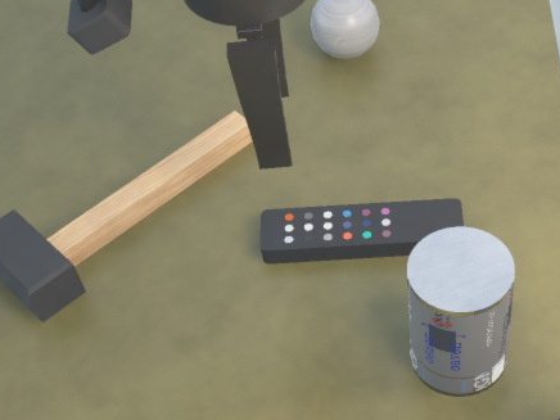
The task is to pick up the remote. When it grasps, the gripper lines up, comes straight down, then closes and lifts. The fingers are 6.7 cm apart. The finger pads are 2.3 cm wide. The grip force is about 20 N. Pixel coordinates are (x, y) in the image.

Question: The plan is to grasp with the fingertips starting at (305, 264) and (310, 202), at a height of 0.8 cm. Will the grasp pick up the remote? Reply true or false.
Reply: true
